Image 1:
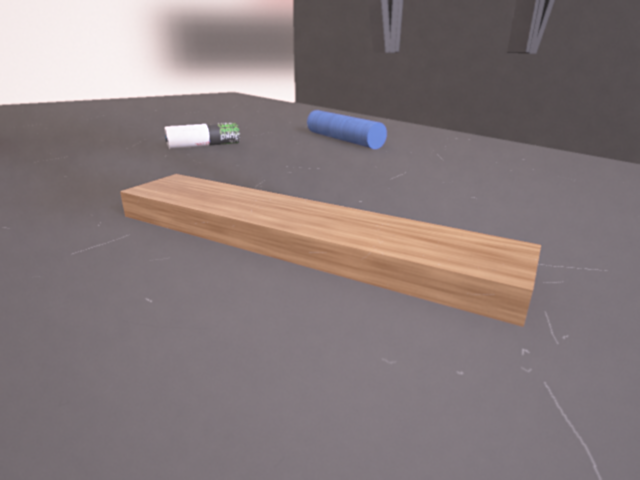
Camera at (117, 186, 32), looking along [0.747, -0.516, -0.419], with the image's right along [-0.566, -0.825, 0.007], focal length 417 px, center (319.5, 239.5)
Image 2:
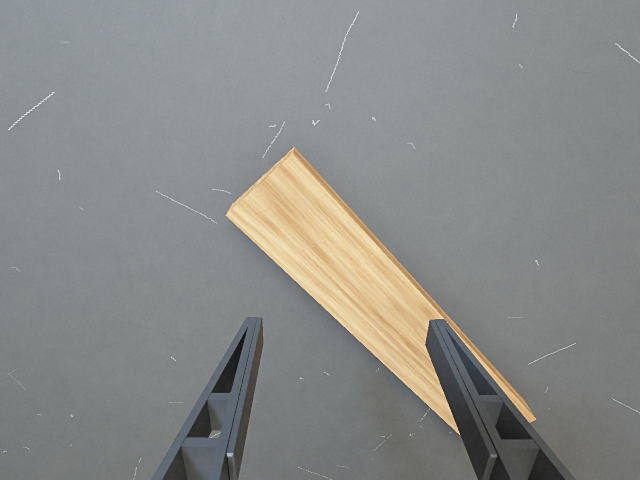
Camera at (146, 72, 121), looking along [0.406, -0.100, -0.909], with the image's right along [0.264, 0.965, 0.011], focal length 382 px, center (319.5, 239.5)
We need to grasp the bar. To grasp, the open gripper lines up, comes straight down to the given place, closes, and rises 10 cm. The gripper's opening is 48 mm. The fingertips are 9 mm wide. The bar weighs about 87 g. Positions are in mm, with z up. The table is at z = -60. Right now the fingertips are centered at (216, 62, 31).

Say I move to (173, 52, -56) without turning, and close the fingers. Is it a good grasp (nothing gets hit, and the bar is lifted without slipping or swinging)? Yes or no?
No
